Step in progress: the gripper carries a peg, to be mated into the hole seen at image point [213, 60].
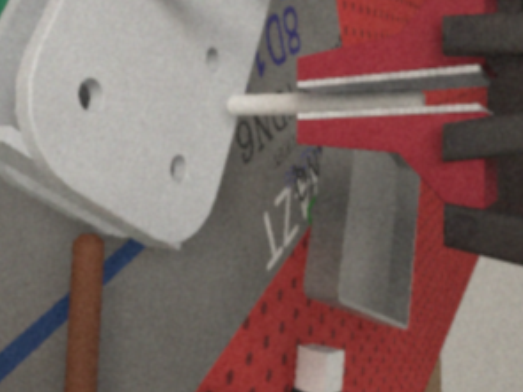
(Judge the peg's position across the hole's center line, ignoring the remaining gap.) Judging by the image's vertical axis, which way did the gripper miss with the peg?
Down
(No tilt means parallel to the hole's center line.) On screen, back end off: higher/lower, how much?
Lower, 3°
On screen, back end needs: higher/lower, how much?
Higher, 3°
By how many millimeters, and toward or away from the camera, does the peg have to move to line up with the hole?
3.2 mm toward the camera.
